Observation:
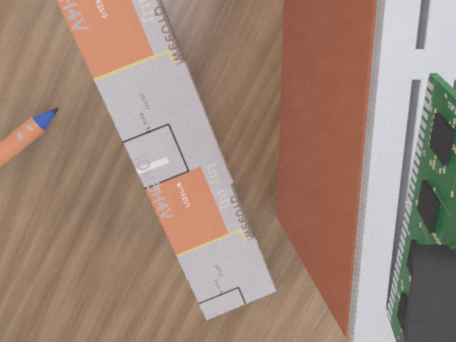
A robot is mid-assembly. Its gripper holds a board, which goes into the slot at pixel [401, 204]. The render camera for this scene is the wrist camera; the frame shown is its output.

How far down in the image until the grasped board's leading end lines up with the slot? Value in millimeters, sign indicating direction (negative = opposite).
4.6
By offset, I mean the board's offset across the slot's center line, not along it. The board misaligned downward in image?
No
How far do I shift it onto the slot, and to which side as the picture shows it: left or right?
2.9 mm to the right
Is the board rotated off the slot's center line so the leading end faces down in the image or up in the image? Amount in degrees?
8.4 deg up
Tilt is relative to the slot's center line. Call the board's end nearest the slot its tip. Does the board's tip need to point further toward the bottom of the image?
Yes
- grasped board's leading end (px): [408, 206]
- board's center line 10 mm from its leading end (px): [421, 231]
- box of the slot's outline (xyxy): [385, 82, 420, 309]
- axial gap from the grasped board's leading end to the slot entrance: 13.3 mm
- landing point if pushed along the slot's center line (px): [392, 187]
